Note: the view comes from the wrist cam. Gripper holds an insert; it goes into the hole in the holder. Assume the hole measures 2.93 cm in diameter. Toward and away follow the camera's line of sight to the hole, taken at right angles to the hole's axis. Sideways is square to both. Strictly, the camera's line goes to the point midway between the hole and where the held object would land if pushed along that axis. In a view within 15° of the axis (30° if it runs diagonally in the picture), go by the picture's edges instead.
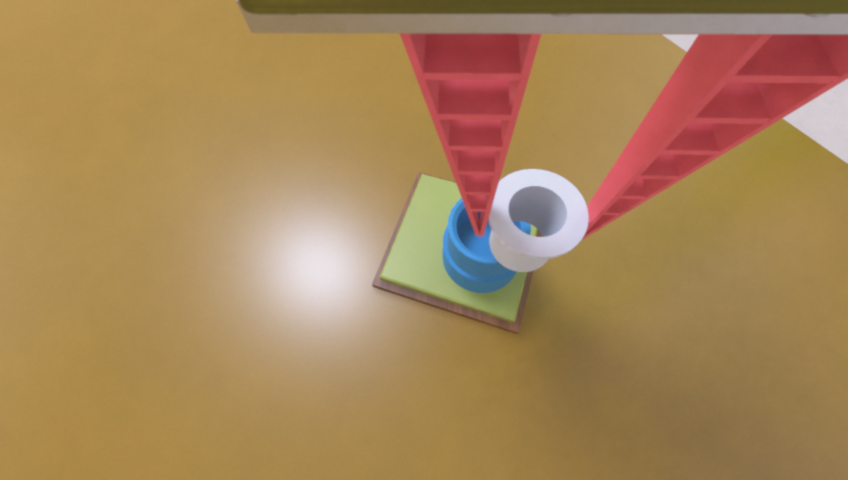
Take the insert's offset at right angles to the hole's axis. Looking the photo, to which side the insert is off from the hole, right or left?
Right
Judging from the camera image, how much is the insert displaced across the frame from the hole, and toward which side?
15.1 mm toward the right
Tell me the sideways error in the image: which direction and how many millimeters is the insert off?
Right, 15.1 mm
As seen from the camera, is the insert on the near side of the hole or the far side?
near
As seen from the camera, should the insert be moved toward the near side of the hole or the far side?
far
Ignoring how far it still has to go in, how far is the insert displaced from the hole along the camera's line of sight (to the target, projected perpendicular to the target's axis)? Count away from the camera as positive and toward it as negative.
-6.7 mm
